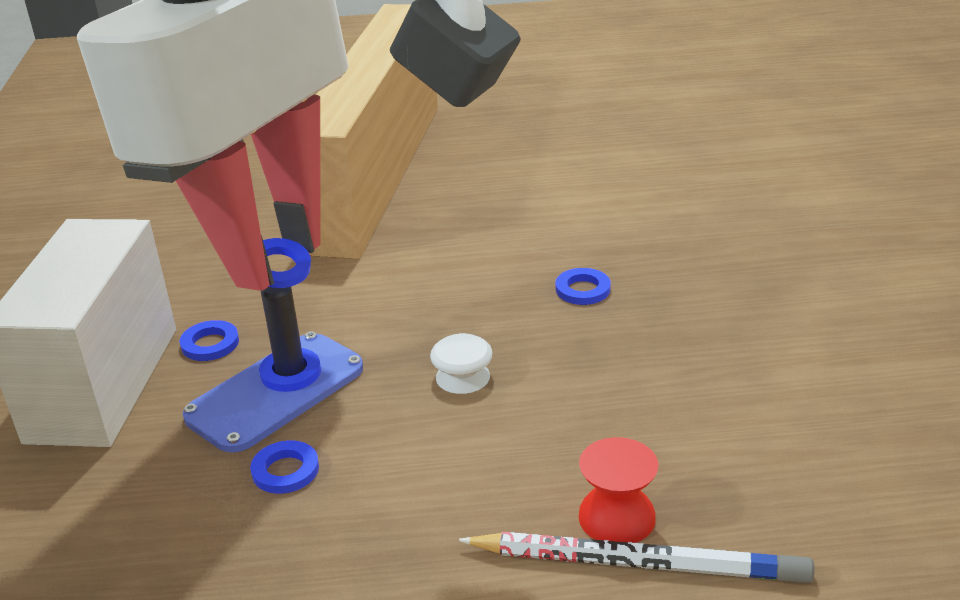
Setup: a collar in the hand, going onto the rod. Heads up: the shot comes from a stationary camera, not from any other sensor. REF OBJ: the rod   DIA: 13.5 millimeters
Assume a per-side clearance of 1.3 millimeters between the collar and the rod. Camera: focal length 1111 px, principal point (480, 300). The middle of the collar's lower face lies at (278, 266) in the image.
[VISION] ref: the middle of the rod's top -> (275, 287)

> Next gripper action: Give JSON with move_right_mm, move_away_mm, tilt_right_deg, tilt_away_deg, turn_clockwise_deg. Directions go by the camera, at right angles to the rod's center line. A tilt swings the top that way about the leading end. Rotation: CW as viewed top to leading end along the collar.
{"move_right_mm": -2.7, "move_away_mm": -7.1, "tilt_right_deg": -9, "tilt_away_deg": 12, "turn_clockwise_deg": 0}
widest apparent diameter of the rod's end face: 25 px
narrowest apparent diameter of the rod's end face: 13 px
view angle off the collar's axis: 48°
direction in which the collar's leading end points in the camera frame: [-0.16, 0.72, 0.68]
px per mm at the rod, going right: 2.3
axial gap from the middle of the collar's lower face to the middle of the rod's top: 5.8 mm
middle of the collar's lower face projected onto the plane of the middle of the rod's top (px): (280, 277)
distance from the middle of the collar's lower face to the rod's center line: 7.6 mm
